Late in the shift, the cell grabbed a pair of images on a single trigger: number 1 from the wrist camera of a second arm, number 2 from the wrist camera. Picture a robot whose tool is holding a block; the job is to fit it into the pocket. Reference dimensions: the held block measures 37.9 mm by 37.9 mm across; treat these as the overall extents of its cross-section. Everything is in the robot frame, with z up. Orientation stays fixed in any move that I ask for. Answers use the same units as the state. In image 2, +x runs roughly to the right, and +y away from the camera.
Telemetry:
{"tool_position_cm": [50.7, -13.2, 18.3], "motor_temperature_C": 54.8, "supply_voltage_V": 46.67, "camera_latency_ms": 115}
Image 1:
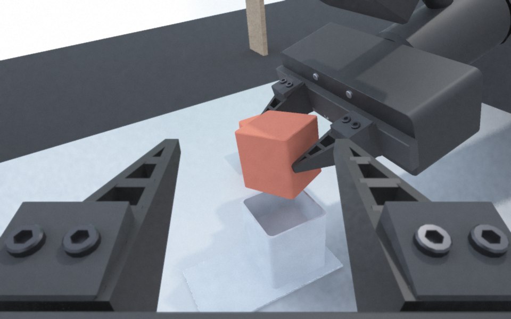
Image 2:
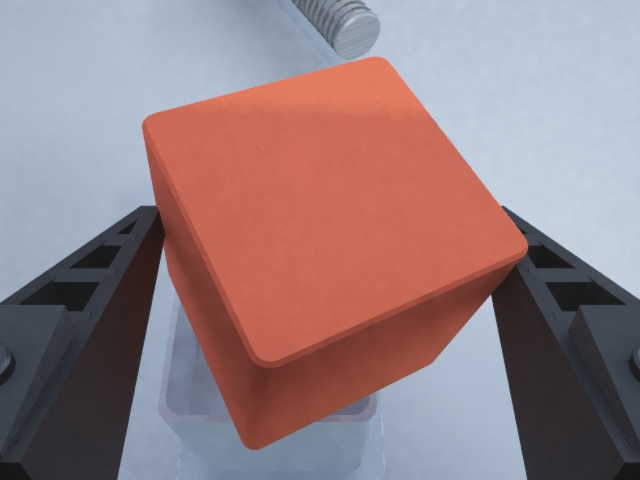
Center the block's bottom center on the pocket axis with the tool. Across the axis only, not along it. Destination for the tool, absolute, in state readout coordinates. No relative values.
[50.0, -12.6, 18.3]

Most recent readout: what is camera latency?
115 ms
